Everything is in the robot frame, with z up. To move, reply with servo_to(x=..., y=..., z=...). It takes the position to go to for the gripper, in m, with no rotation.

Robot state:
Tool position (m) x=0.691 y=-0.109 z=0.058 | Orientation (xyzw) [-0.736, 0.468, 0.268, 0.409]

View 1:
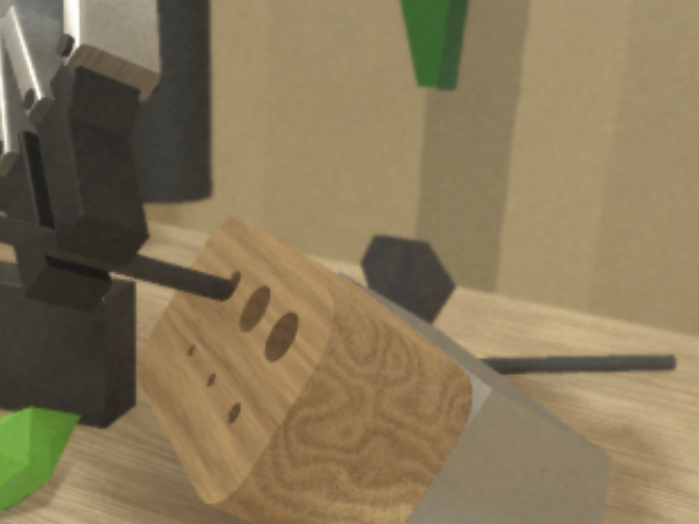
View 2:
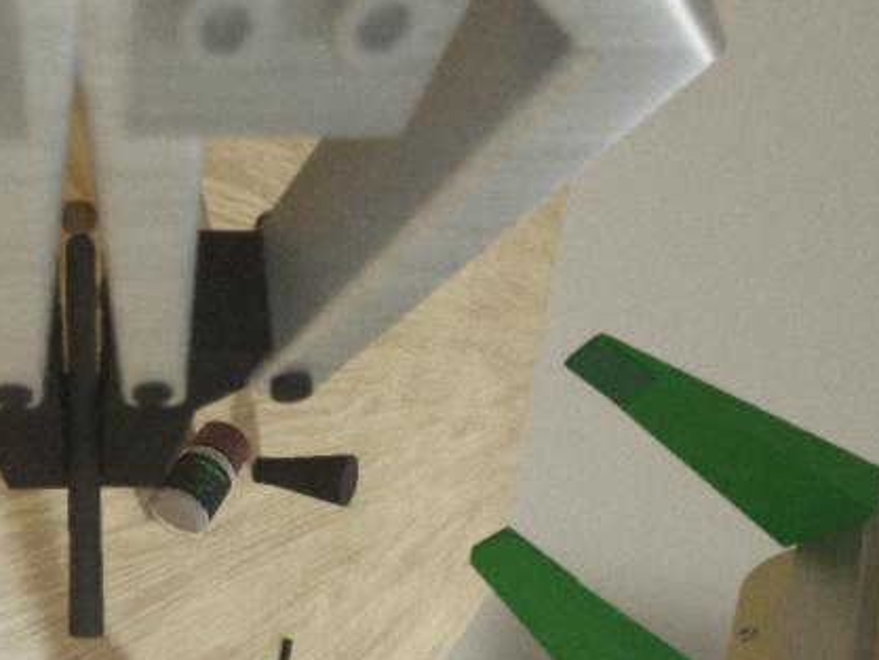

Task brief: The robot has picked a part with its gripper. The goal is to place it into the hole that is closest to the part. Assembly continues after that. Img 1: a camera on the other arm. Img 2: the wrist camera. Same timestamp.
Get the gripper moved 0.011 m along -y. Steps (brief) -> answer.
Now at x=0.691 y=-0.109 z=0.058
Move by x=0.000 y=-0.011 z=0.000
x: 0.691 + 0.000 = 0.691
y: -0.109 - 0.011 = -0.120
z: 0.058 + 0.000 = 0.058
=> servo_to(x=0.691, y=-0.120, z=0.058)
